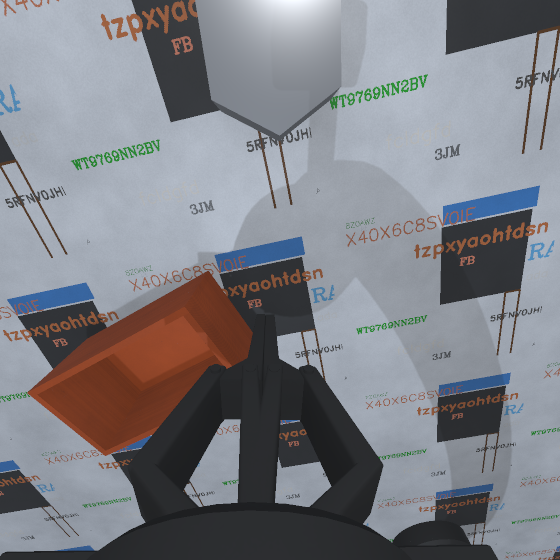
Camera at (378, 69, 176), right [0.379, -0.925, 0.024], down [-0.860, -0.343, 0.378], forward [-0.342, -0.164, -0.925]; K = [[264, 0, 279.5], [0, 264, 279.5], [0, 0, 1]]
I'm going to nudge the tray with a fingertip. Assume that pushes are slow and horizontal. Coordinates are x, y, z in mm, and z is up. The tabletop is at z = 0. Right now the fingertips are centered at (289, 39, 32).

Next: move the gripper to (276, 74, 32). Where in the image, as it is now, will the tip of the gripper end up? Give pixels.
(206, 329)

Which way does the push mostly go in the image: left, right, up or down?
left

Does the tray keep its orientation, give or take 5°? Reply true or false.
false

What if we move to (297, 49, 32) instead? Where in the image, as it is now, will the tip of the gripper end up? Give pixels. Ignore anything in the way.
(255, 315)

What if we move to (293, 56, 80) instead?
(231, 369)
